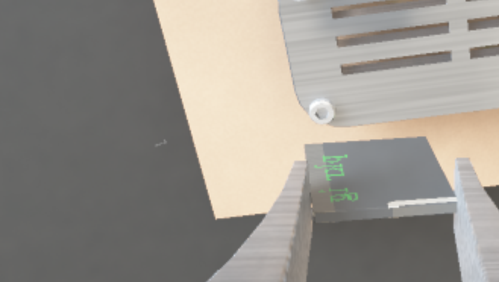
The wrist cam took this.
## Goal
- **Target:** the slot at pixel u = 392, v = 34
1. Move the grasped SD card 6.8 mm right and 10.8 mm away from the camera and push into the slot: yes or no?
No. That move goes the wrong way. Tilt the grasped SD card's back end 6.3° left and 9.2° away from the camera, pivoting on its leading end. Turn it 6.8° counterclockwise, as seen from its back end. Shift the grasped SD card 6.8 mm right and 10.8 mm towards the camera. Then push it straight in.

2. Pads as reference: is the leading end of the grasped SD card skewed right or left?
left

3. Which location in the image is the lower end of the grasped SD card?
(365, 144)

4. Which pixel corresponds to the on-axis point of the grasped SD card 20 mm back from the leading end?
(377, 184)

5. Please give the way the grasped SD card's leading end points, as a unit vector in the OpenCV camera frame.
[-0.12, -0.41, 0.90]

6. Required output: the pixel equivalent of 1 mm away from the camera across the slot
4.3

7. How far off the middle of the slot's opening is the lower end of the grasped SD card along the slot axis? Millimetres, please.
28.1 mm

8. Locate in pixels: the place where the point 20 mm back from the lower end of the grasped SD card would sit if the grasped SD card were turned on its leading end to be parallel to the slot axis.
(366, 201)

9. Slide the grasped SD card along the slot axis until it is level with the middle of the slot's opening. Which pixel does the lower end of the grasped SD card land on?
(364, 81)

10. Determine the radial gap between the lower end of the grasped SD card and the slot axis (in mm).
12.7 mm
